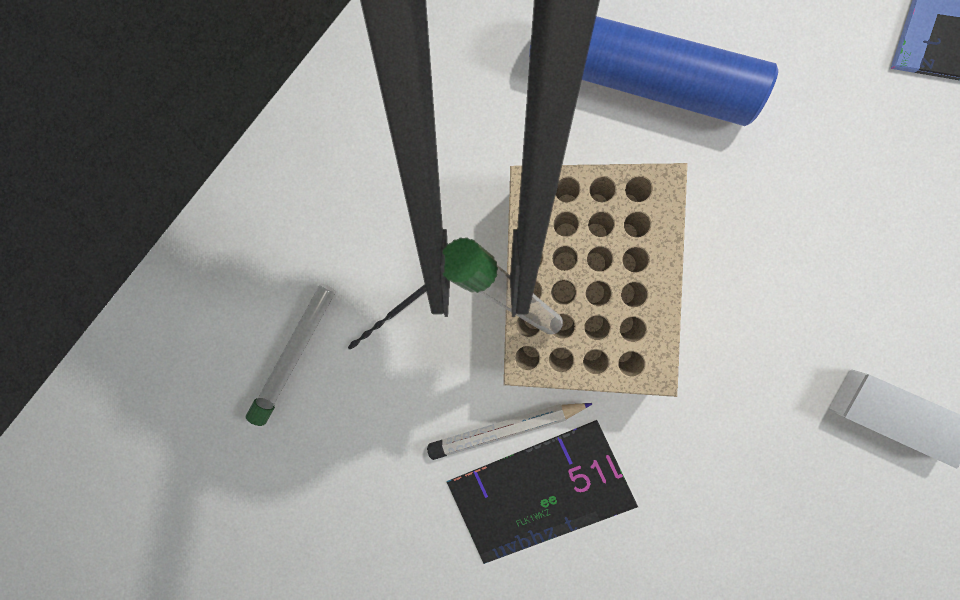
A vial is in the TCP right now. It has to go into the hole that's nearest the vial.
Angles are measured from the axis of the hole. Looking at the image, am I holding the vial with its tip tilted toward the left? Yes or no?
No
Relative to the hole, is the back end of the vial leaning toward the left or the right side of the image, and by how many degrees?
Toward the left side, 13 degrees
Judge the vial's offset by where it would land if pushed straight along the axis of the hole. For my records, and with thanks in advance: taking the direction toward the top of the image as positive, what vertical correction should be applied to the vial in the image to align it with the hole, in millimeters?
-2 mm
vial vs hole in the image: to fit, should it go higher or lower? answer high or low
low
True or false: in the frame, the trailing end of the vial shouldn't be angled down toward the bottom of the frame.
False
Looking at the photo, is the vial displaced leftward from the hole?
Yes
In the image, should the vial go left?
No
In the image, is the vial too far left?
Yes
